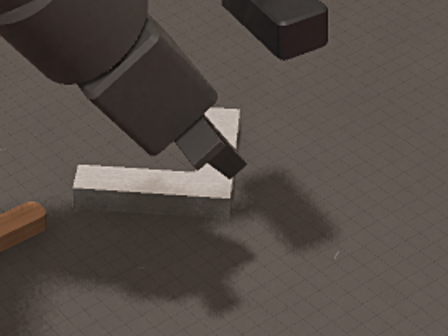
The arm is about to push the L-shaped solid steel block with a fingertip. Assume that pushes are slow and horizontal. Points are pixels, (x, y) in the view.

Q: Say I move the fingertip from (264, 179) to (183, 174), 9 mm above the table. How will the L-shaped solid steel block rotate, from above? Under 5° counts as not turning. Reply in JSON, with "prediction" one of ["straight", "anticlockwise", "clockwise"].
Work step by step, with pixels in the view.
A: In the view, it goes mostly left.
The center of mass is at (180, 174).
The push's line passes through the center of mass.
Pushing left, through the center of mass, slides it with almost no turn.
Answer: {"prediction": "straight"}
